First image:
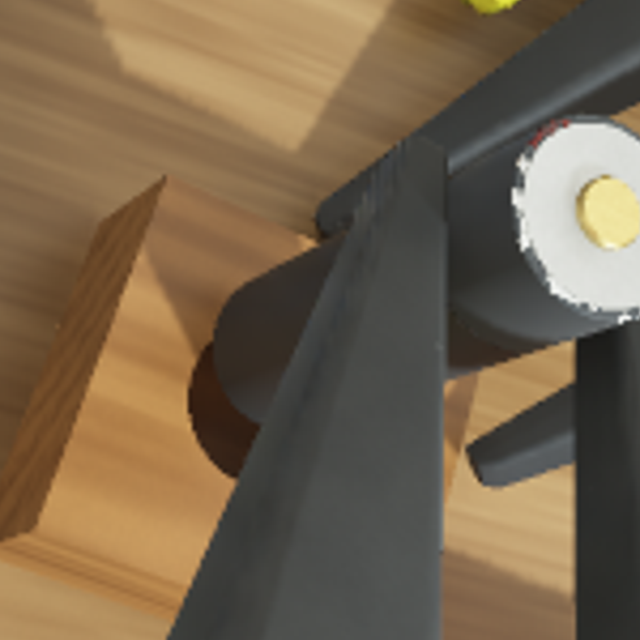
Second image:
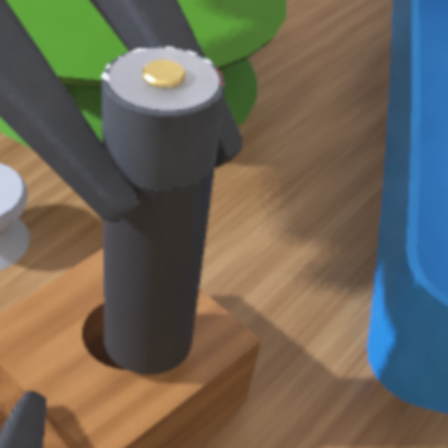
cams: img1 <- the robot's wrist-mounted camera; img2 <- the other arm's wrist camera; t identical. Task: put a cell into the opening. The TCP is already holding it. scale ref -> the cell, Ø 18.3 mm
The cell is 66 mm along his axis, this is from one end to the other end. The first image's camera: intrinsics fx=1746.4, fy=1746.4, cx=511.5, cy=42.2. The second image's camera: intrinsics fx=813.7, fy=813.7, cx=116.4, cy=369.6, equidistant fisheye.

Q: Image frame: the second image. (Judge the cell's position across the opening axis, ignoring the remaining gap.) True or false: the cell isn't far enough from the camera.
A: True
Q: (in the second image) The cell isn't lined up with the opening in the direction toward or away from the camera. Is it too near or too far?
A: Too near
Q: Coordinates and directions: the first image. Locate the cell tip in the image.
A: (285, 351)
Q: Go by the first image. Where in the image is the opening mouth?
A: (268, 401)
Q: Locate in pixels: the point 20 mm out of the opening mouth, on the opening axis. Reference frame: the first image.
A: (345, 372)
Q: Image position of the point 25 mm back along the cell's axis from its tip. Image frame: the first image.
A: (386, 308)
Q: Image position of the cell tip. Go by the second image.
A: (148, 339)
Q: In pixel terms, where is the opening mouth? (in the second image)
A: (127, 332)
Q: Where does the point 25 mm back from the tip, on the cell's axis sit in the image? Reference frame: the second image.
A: (153, 257)
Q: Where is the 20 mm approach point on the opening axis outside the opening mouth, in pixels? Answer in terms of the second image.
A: (129, 269)
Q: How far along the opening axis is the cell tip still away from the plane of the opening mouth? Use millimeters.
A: 2 mm
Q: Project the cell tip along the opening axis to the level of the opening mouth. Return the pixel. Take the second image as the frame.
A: (147, 346)
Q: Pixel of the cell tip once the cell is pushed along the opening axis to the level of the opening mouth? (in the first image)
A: (277, 355)
